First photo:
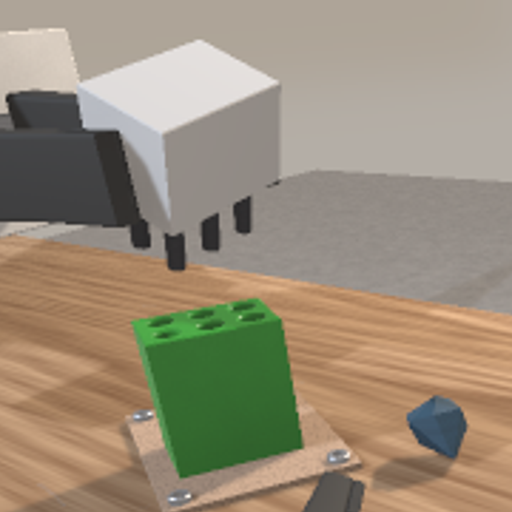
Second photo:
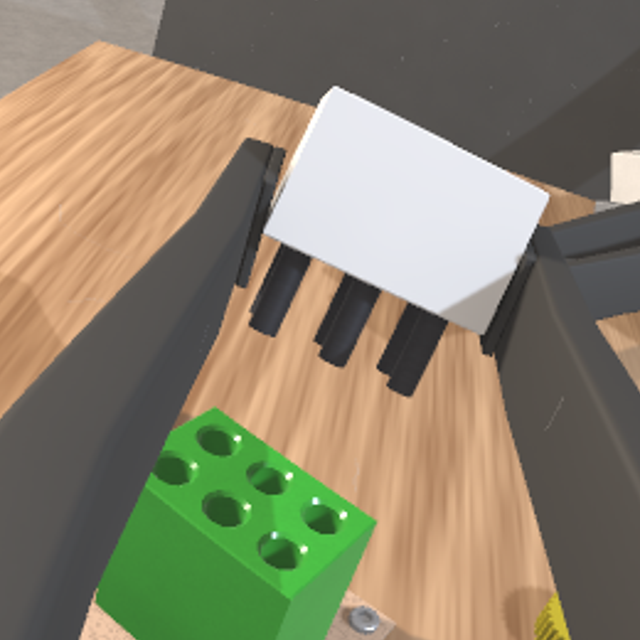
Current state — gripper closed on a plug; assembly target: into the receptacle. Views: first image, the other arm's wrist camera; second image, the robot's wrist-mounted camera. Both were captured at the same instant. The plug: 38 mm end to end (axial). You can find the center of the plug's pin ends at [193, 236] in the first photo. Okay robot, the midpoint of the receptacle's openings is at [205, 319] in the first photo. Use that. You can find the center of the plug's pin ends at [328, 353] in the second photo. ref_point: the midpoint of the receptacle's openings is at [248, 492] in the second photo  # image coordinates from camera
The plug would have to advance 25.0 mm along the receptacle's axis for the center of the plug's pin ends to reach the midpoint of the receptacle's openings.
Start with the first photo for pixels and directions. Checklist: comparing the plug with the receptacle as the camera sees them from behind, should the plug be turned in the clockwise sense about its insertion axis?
Yes
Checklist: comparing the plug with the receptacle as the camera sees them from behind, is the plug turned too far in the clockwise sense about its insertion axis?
No
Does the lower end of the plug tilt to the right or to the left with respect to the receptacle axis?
left
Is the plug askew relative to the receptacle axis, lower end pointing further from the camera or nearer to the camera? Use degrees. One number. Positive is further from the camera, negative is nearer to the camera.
23.3
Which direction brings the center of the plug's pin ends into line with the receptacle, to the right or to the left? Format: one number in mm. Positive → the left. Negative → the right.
2
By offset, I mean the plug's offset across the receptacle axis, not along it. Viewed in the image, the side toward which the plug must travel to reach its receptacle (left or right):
Left
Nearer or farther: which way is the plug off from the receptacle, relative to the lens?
Nearer
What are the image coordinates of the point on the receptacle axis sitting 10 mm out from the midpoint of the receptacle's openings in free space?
[197, 284]
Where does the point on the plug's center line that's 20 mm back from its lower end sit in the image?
[188, 162]
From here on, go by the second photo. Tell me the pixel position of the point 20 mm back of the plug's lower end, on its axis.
[380, 243]
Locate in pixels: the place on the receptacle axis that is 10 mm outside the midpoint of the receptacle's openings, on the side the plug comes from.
[261, 450]
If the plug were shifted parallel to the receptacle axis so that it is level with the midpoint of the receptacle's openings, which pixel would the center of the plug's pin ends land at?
[291, 462]
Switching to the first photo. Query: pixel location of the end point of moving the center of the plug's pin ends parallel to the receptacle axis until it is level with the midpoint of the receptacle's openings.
[214, 331]
